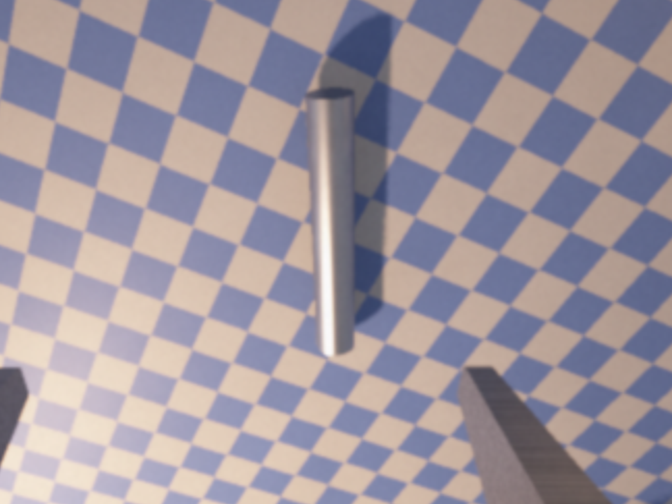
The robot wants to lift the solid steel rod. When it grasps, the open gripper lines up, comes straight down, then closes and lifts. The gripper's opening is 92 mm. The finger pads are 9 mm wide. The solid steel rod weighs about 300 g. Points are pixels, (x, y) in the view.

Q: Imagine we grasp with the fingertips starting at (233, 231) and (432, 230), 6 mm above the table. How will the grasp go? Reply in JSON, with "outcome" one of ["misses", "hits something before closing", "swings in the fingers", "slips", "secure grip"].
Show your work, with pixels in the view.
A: Way in: clear.
The fingers overlap it by 14 mm from their tips.
Width at the pads: 20 mm
Once gripped, the pads press on it head-on.
Weight: about 300 g
Center of mass: (333, 234), 0 mm horizontally from the middle of where it's gripped
The pads can hold that.
Answer: {"outcome": "secure grip"}
